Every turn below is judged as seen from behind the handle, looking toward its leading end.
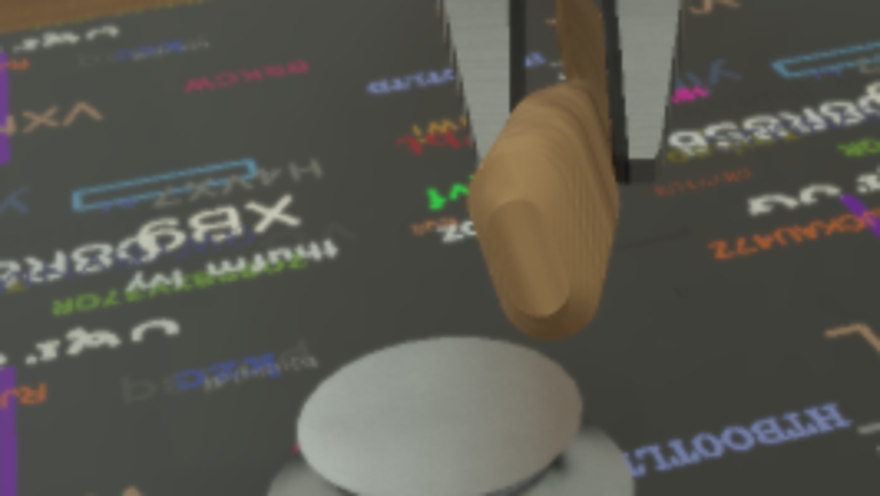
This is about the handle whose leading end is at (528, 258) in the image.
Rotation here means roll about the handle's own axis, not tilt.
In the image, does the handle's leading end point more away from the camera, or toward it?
toward
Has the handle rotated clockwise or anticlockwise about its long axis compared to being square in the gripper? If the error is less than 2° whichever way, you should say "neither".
clockwise
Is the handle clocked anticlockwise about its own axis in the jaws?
no
